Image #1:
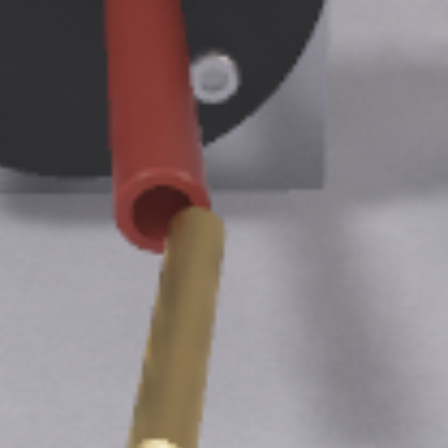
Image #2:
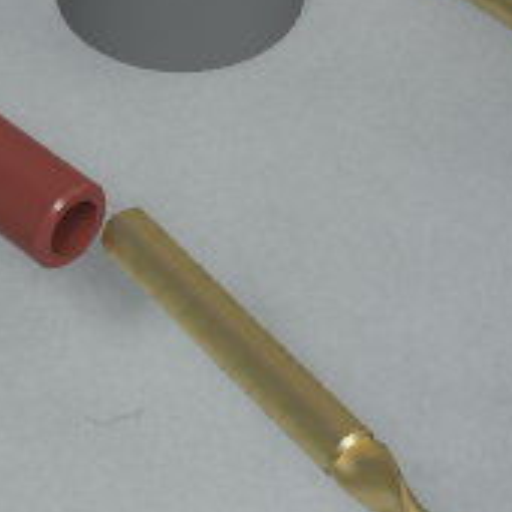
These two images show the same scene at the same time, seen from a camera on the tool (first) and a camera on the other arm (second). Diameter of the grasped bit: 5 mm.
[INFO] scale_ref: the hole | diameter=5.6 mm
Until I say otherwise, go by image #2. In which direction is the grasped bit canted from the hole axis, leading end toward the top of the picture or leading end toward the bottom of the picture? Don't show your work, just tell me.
Up

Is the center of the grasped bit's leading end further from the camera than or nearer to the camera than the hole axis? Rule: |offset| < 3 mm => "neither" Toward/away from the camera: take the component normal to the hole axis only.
neither

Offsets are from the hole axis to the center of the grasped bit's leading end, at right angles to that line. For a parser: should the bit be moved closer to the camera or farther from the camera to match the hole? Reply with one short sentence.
It should be moved closer to the camera.

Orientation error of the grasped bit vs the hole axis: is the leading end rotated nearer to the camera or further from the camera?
Further

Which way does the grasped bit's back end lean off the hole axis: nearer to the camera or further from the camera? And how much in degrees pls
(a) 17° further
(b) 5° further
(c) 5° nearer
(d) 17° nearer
c

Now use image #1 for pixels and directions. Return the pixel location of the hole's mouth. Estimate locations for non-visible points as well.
(162, 213)

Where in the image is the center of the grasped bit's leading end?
(197, 229)

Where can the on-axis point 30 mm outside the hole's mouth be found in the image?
(184, 436)

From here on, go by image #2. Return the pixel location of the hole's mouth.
(74, 228)

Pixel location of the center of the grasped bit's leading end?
(120, 227)

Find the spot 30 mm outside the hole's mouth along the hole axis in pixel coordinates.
(330, 415)

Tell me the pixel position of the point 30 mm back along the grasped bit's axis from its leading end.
(338, 442)

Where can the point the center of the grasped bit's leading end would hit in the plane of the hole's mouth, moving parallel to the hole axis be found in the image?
(98, 211)

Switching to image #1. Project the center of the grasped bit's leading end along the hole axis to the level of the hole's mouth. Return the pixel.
(195, 212)
